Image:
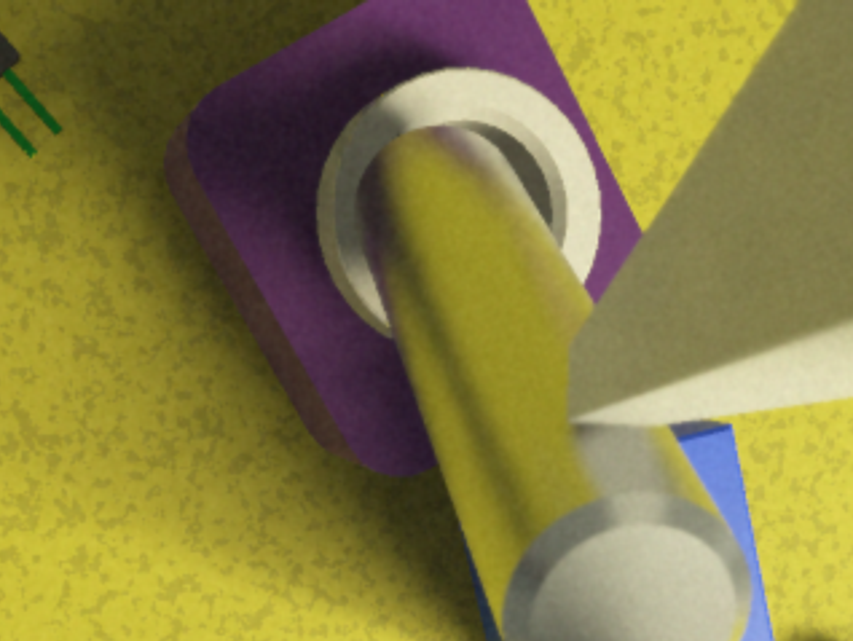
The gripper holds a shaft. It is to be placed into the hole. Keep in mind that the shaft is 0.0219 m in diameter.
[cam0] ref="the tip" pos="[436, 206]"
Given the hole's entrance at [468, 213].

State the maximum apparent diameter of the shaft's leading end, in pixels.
138

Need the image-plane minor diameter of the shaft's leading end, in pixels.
133

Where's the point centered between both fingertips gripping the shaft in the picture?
[602, 568]

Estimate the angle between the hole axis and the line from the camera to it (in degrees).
12.5

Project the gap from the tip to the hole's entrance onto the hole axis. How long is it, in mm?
Hard to tell from nearly end-on: roughly 0 to 14 mm. A side view would settle it.

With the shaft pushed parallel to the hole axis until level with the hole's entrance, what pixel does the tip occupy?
[426, 209]

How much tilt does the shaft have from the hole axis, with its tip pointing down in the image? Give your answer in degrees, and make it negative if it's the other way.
-19.9

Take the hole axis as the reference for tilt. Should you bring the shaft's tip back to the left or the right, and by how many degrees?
The left, 2.5°

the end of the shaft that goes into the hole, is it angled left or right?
right

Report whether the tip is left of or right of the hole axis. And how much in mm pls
5.6 mm left

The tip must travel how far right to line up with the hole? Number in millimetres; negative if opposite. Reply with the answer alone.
5.6
